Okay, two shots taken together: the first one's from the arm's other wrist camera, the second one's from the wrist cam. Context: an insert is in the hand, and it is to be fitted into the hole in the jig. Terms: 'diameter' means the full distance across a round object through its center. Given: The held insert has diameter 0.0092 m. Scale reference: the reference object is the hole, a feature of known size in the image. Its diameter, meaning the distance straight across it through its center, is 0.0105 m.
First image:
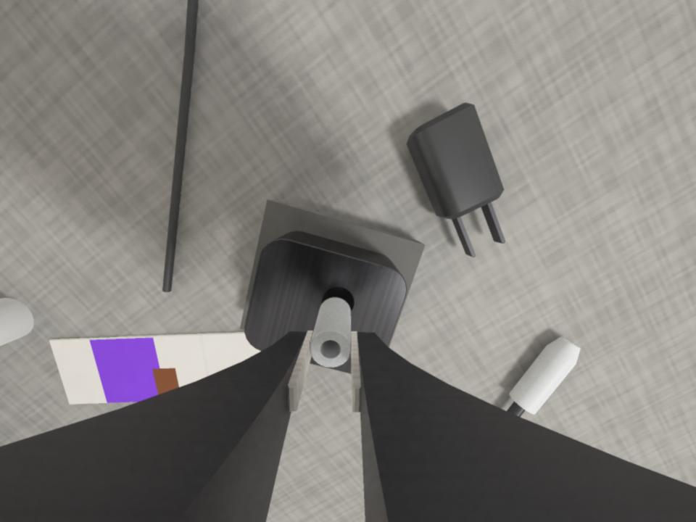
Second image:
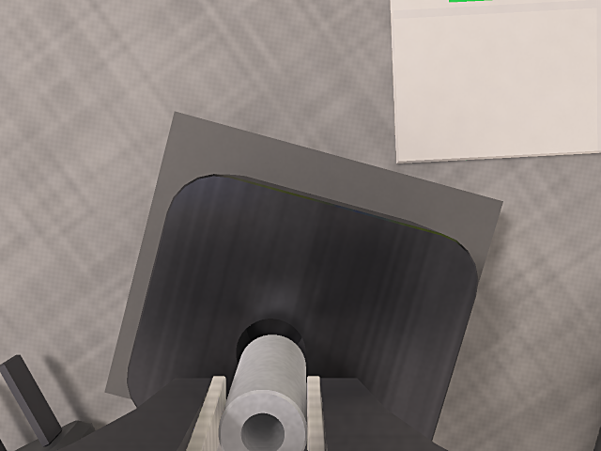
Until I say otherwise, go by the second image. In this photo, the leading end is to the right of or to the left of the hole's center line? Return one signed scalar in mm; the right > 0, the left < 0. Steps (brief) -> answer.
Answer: Leading end at (272, 367), hole at (270, 353)
Gap along the axis ≈ 7.2 mm
Pushed straight in, it lands at (274, 351)
Its miss has a component of 3.7 px to the right
Scale that way ≈ 6.64 px/mm
Offset = 3.7 / 6.64 = 0.6 mm
So: +0.6
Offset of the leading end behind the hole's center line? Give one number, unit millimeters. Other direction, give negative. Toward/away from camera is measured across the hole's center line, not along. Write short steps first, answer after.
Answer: The second image: leading end at (272, 367), hole at (270, 353)
The first image: leading end at (335, 312), hole at (338, 302)
Let g be the gap along the axis, d the offset away from the second image's camera, and s the offset to the right in the second image
s ≈ 0.6 mm
In the second image it looks 1.9 mm out along the axis: 0.31 g + 0.95 d - 0.01 s = 1.9
In the first image it looks 2.9 mm out along the axis: 0.37 g - 0.93 d - 0.06 s = 2.9
Solving: g = 7.1 mm, d = -0.3 mm
So: -0.3
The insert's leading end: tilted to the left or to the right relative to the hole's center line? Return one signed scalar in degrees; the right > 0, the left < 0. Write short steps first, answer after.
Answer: Leading end at (272, 367)
20 mm back along its center line: (262, 434)
If it were straight, that would be at (262, 433)
The difference has a component of 0.1 px to the right
At about 9.77 px/mm, that's 0.1 / 9.77 = 0.0 mm
Its back end leans asin(0.0 / 20) = 0° that way
So: 0
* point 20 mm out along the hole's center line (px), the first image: (334, 332)
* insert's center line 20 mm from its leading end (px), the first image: (330, 349)
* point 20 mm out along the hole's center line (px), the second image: (261, 407)
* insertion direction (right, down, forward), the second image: [0.00, -0.09, 1.00]
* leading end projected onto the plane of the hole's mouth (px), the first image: (336, 303)
